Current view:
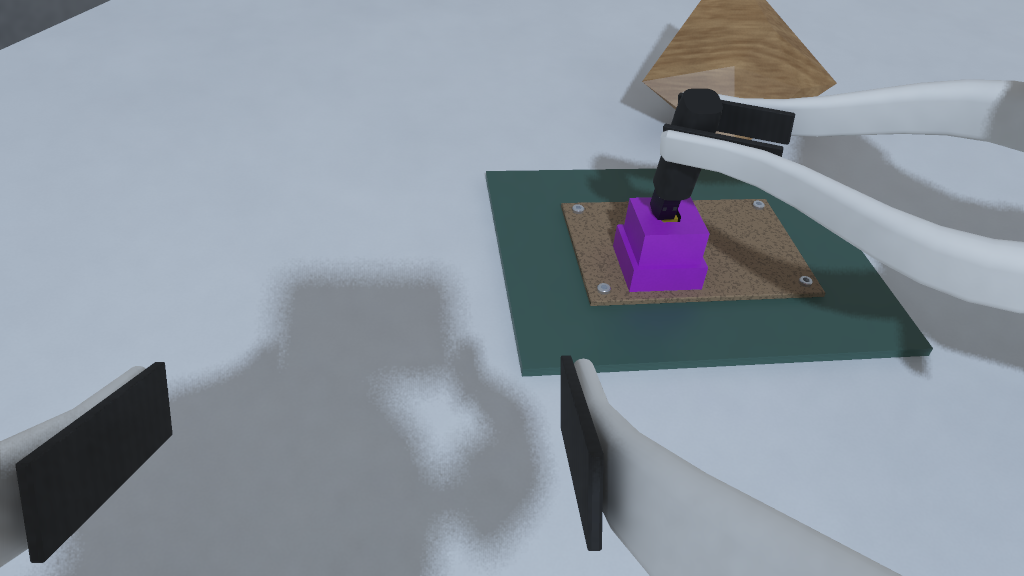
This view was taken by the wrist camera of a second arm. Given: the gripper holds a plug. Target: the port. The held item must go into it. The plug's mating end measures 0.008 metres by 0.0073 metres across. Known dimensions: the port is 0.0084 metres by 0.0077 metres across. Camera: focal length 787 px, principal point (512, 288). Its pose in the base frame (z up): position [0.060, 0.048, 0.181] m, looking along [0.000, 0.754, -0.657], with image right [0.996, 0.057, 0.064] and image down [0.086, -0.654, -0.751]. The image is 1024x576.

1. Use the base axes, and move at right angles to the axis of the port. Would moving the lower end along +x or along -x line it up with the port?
+x

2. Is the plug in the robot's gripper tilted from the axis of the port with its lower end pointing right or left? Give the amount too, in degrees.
4° left

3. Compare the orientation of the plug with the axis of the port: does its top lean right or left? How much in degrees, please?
4° right

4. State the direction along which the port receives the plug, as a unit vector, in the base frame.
[0.00, 0.00, -1.00]

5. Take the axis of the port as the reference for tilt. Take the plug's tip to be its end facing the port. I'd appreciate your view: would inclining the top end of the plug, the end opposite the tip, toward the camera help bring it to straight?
No

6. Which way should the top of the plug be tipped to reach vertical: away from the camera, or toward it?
away

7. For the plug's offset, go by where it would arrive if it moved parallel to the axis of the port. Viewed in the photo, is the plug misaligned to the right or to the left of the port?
Left

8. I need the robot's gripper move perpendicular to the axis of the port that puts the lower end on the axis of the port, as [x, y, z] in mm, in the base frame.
[2.0, -0.4, 0.0]

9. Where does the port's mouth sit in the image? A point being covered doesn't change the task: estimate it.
(668, 215)

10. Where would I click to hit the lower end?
(663, 211)

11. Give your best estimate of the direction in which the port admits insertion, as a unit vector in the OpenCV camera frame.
[-0.06, 0.75, 0.66]

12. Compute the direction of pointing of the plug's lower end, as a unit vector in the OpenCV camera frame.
[-0.07, 0.57, 0.82]

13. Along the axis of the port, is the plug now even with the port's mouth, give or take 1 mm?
Yes

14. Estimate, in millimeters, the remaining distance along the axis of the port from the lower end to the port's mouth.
1.0 mm

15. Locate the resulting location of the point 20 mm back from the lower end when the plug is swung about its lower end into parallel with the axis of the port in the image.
(675, 160)

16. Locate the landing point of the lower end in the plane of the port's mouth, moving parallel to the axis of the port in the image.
(662, 214)
